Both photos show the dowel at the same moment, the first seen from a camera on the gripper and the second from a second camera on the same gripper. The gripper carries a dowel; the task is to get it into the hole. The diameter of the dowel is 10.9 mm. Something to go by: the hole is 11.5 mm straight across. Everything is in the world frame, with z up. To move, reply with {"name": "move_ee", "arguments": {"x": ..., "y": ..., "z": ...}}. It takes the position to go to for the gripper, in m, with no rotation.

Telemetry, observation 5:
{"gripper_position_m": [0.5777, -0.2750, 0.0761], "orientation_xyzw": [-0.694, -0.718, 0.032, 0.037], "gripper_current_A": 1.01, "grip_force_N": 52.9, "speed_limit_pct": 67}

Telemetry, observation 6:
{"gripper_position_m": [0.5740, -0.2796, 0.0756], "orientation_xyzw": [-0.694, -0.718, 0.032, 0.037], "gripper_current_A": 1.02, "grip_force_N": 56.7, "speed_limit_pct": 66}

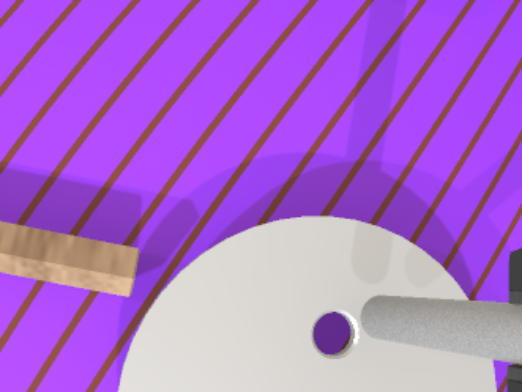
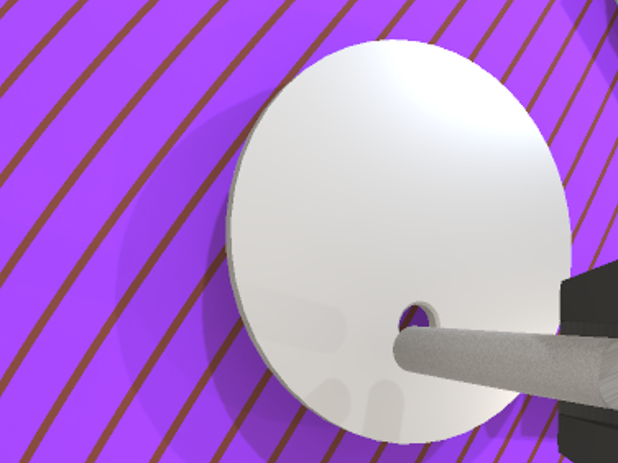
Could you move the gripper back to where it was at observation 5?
{"name": "move_ee", "arguments": {"x": 0.5777, "y": -0.2750, "z": 0.0761}}
